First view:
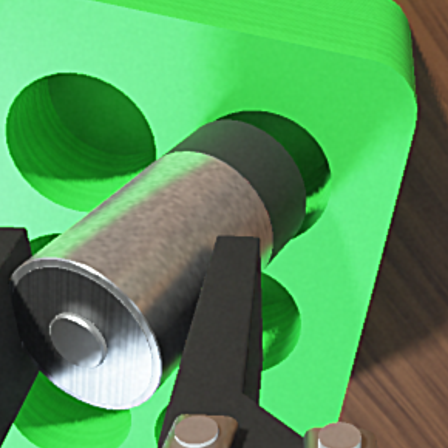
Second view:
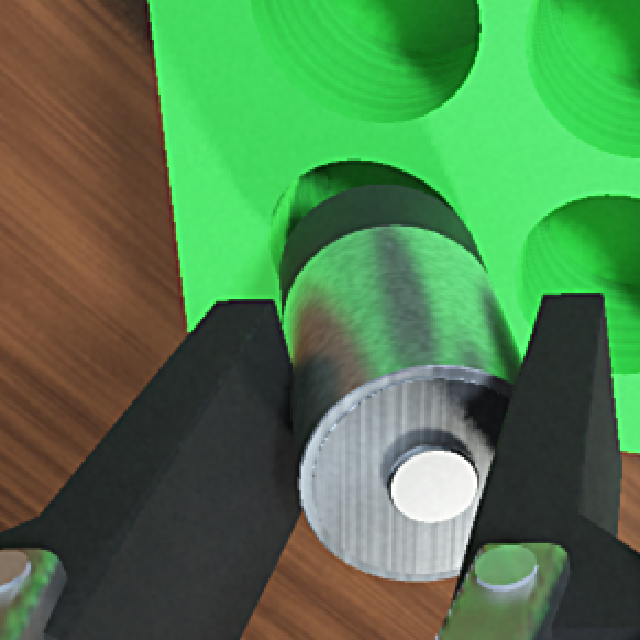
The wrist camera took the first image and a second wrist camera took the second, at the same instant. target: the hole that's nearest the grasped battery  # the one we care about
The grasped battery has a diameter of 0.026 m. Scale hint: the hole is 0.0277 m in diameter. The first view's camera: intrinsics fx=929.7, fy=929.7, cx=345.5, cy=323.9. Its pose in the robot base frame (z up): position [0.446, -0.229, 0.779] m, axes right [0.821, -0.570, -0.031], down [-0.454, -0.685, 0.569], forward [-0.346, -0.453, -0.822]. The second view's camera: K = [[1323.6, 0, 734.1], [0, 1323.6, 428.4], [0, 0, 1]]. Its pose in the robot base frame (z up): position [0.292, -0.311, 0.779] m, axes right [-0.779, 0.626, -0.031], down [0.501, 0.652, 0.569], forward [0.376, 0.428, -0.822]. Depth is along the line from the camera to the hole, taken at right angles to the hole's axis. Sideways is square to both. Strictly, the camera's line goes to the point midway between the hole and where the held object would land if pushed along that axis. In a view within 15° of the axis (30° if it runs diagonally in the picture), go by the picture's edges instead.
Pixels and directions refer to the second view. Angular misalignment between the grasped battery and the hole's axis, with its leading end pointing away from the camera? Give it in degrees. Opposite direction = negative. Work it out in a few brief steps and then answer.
Leading end at [382, 277]
50 mm back along its center line: [433, 480]
If it were straight, that would be at [258, 512]
The difference has a component of 84.0 px nearer to the camera
At about 7.59 px/mm, that's 84.0 / 7.59 = 11.1 mm
Its tail end leans asin(11.1 / 50) = 13° that way, so its leading end points further from the camera
Answer: +13

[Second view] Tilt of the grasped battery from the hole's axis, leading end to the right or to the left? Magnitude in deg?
16° left
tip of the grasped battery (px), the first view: [242, 186]
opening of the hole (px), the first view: [257, 180]
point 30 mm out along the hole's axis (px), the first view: [237, 263]
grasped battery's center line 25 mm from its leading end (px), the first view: [171, 253]
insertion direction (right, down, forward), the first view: [0.03, -0.57, 0.82]
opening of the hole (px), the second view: [372, 256]
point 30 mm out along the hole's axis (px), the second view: [306, 376]
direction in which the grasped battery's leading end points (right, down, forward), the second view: [-0.32, -0.50, 0.80]
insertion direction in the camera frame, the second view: [0.03, -0.57, 0.82]
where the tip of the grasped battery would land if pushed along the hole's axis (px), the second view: [391, 261]
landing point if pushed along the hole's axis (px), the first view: [245, 175]
